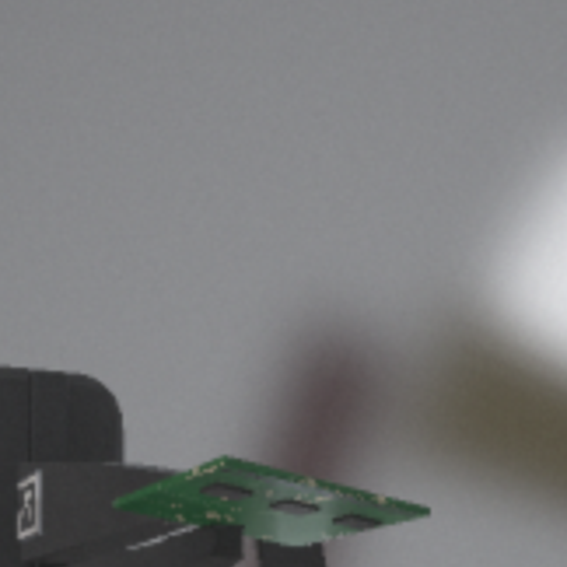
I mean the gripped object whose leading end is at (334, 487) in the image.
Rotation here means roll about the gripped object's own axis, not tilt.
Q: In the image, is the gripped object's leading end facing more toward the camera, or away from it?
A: Toward
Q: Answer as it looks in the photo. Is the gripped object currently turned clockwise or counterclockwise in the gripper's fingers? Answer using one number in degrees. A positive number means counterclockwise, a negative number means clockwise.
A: -9
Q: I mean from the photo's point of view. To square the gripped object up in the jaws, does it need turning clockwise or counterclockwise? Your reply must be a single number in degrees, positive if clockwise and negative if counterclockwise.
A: -9
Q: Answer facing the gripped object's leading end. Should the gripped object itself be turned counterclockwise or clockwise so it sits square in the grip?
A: Counterclockwise
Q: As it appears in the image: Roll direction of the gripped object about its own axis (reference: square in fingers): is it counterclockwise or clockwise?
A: Clockwise
